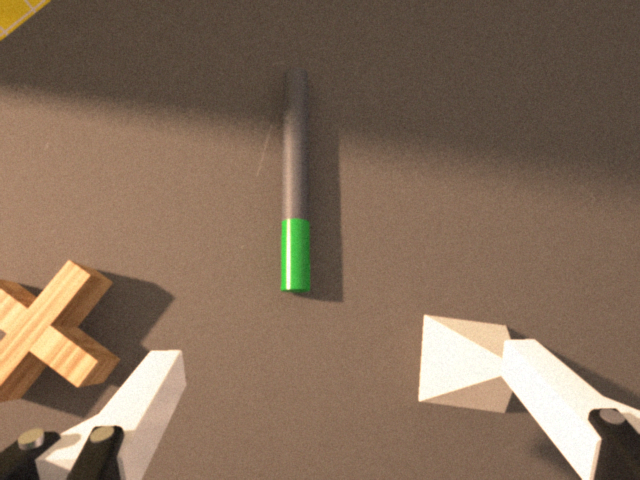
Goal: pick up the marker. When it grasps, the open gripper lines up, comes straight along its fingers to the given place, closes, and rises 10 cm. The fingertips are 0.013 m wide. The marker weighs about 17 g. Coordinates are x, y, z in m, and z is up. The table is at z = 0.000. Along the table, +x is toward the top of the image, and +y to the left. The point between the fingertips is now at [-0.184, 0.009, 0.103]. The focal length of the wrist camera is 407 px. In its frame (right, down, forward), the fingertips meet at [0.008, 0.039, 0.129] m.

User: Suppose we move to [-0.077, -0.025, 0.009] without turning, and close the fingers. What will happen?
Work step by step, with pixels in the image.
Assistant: Open fingertips: [303, 174] and [468, 170]
Their height above the table: 0.009 m
Way in: a finger hits the marker at [295, 187].
Answer: A finger hits the marker on the way in.
